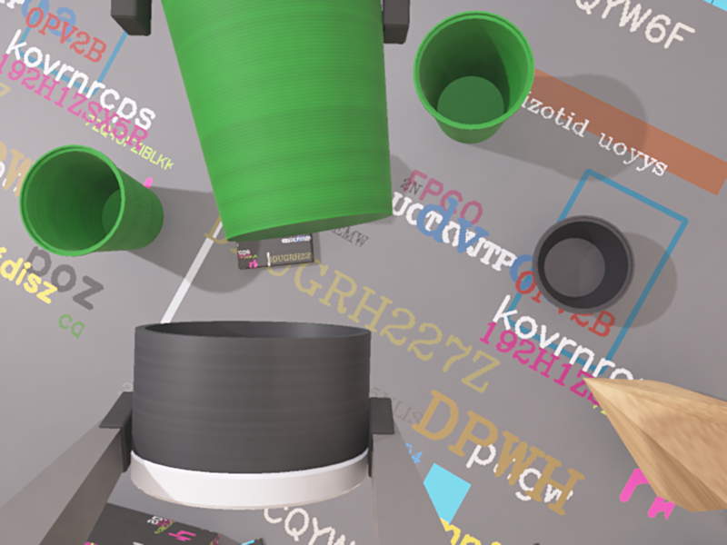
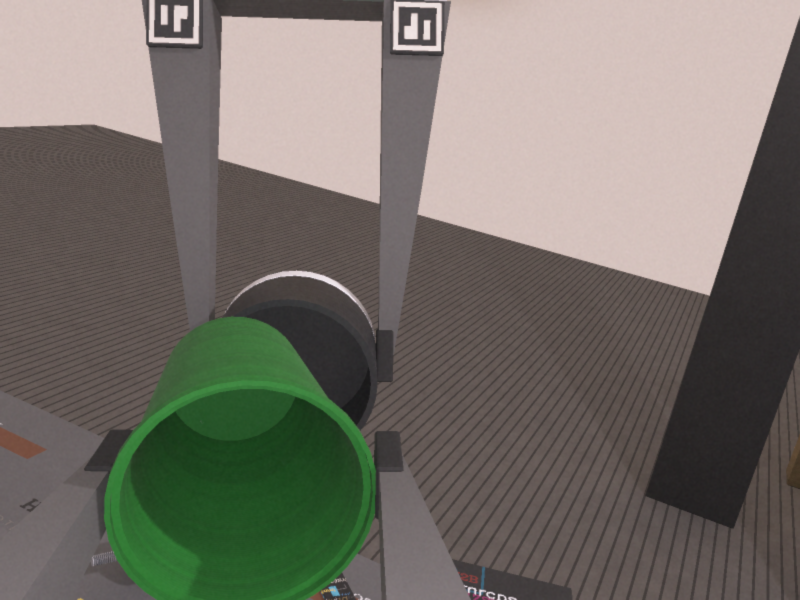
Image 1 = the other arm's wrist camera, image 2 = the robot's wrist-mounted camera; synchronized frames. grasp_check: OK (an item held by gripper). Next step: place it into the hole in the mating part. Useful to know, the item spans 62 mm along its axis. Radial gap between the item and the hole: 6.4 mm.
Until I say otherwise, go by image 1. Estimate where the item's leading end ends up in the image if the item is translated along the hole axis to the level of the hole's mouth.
x=307, y=333
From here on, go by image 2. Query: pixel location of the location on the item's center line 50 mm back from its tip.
x=243, y=473
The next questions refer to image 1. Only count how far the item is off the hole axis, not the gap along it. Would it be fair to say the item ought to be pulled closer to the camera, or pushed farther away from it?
pushed
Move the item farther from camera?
Yes
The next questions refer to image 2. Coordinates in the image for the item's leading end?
x=233, y=381
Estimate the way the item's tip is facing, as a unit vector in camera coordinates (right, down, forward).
[-0.23, -0.29, 0.93]
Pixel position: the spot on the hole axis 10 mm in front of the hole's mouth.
x=286, y=397
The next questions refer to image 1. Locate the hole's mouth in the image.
x=255, y=328
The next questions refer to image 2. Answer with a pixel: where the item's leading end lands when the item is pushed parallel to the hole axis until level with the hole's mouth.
x=245, y=351
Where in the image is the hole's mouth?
x=289, y=383
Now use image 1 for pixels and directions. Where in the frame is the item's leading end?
x=310, y=227
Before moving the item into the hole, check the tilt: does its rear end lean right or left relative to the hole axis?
left
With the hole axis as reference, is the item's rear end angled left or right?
left
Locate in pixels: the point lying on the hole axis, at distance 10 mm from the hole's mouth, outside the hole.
x=256, y=284
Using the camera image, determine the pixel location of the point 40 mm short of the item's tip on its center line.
x=280, y=43
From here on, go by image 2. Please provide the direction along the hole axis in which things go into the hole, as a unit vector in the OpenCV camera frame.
[-0.05, -0.29, 0.96]
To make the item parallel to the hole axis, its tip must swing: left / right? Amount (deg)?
right, 10°
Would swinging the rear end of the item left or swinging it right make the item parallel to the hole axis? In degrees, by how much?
left, 10°
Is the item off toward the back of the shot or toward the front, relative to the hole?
Toward the front
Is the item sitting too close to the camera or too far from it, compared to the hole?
Too close
